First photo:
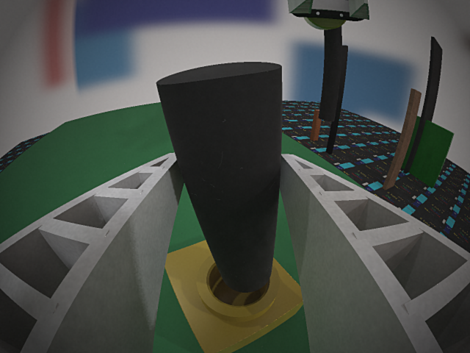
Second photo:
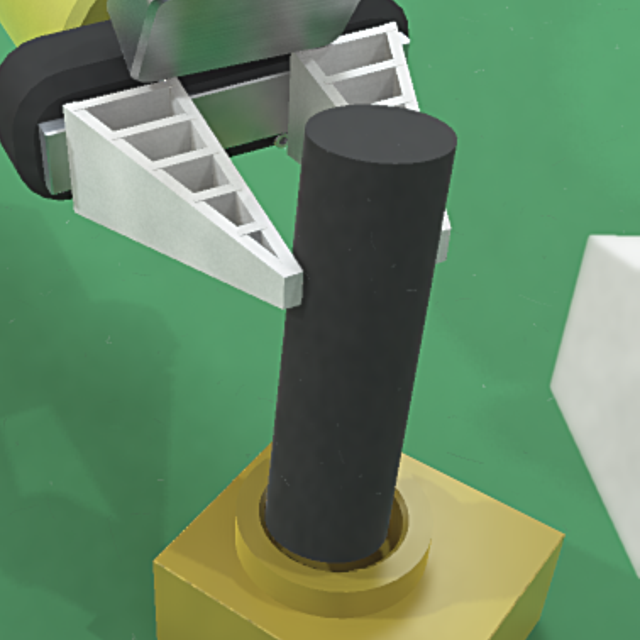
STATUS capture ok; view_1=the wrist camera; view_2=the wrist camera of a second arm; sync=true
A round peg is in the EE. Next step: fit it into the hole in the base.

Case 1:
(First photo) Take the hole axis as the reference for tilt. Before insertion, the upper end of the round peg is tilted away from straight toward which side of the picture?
Left

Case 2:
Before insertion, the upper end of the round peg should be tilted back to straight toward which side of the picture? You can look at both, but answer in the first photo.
Right

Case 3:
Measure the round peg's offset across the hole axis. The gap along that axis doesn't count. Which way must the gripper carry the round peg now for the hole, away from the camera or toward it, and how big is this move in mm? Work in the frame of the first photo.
Toward the camera, 5 mm.

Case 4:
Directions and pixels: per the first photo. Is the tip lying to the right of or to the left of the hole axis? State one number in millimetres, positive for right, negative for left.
4

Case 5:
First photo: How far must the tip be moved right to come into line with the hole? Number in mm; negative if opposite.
-4

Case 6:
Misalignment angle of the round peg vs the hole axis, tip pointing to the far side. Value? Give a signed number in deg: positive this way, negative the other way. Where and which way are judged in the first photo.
8
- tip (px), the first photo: (246, 269)
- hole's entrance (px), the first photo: (238, 278)
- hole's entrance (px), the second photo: (333, 512)
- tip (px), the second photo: (325, 520)
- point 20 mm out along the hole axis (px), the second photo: (338, 461)
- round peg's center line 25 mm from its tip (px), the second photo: (336, 444)
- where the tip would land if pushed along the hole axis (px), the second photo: (324, 531)
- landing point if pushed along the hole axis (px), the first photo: (245, 272)
